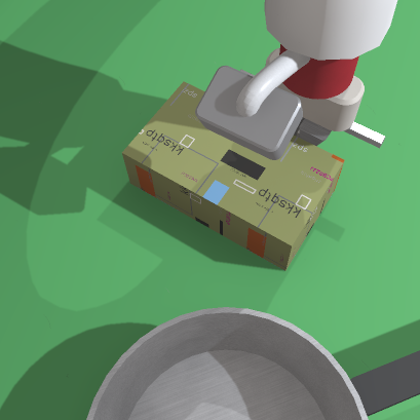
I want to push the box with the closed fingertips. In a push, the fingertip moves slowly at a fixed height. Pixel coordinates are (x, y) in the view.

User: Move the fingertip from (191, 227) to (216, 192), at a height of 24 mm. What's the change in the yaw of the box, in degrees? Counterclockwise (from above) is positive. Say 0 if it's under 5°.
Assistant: 0
